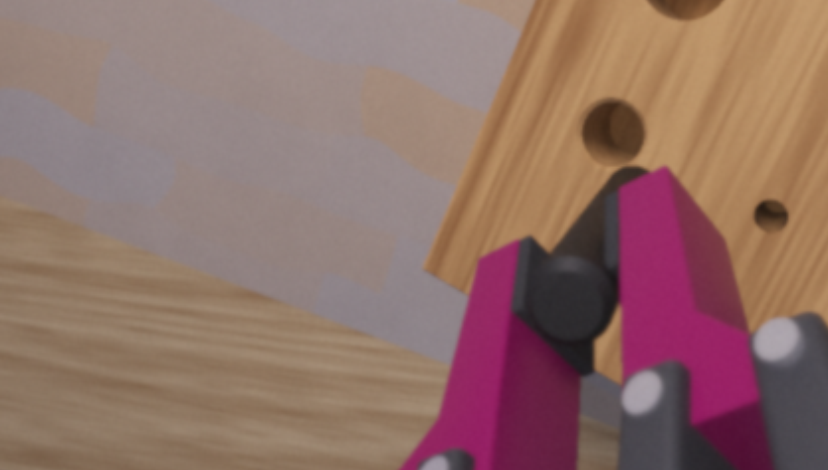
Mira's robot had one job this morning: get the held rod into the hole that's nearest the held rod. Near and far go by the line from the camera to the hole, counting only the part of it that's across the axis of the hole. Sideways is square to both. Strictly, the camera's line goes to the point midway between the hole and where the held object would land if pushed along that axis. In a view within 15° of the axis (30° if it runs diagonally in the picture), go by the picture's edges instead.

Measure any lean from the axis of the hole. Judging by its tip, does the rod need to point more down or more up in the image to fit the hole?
down
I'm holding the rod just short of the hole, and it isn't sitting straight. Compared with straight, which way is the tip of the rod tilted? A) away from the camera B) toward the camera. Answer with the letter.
A
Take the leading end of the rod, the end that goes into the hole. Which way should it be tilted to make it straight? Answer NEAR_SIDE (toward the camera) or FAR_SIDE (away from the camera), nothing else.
NEAR_SIDE
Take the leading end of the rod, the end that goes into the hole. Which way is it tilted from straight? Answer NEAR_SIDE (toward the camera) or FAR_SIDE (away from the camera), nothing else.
FAR_SIDE
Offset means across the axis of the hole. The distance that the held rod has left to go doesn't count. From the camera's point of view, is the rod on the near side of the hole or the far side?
The near side.
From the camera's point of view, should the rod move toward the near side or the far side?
Toward the far side.
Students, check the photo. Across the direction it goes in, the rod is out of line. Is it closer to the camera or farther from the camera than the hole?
Closer
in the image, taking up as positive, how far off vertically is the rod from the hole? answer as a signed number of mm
-13.4 mm
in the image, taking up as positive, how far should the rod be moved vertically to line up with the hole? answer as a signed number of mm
+13.4 mm
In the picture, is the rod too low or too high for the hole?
It's too low in the picture.
